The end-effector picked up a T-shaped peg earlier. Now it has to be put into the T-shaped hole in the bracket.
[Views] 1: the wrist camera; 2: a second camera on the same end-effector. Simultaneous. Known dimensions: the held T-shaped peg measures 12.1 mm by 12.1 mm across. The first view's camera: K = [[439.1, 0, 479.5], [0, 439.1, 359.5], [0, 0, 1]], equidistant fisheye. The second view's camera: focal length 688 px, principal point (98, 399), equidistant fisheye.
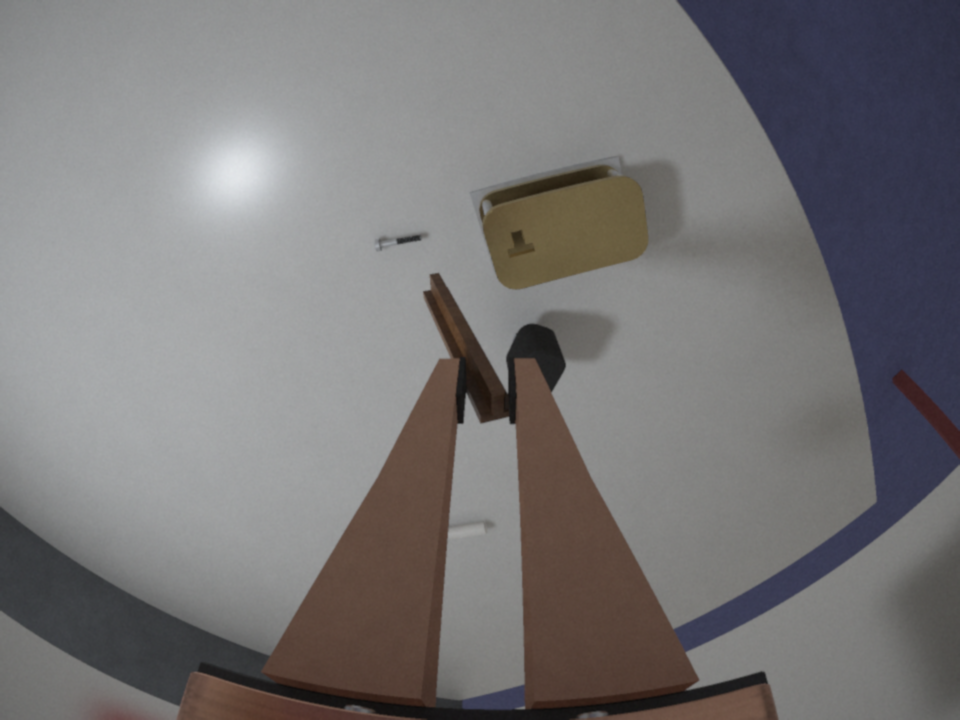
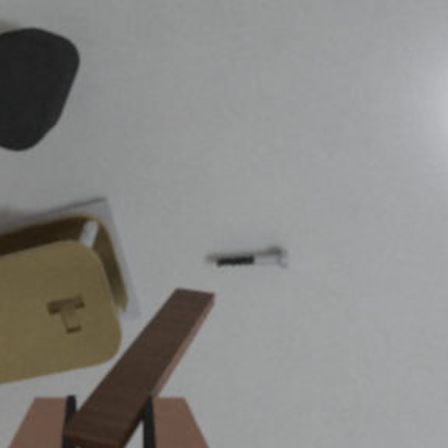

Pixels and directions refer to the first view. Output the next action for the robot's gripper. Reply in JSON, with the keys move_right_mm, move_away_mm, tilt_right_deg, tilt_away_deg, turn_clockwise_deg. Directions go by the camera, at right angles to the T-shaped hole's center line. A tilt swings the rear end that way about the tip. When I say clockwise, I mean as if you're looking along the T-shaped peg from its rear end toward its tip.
{"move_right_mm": 43.6, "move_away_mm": -8.5, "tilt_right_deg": -15, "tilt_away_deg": -5, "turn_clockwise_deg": -15}

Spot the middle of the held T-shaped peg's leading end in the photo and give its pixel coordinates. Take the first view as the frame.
(434, 284)

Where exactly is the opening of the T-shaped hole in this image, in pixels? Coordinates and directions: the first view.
(519, 243)

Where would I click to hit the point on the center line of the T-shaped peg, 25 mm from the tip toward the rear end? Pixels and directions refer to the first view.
(448, 310)

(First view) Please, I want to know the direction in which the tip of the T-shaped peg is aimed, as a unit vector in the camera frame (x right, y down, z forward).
[-0.31, -0.58, 0.75]

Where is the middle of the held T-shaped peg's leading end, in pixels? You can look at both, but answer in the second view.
(195, 307)

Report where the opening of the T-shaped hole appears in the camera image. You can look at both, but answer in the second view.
(68, 316)

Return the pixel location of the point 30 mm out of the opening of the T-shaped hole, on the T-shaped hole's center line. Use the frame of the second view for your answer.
(54, 359)

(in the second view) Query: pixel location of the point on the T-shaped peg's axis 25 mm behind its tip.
(173, 339)

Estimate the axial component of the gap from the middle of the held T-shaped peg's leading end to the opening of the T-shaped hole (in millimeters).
17.1

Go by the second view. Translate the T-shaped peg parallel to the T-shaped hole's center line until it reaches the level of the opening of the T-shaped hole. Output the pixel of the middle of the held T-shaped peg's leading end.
(194, 286)

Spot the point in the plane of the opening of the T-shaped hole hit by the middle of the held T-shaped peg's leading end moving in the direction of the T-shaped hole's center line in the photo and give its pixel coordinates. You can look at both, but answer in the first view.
(435, 270)
